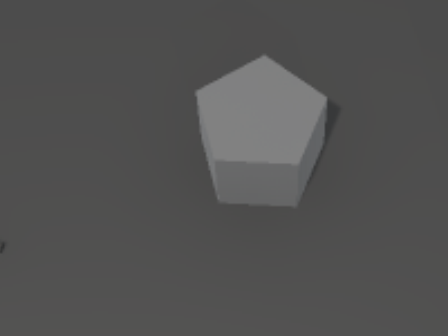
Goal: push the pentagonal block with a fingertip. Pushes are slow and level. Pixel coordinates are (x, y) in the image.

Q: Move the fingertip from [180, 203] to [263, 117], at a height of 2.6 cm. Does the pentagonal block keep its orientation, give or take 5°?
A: Yes
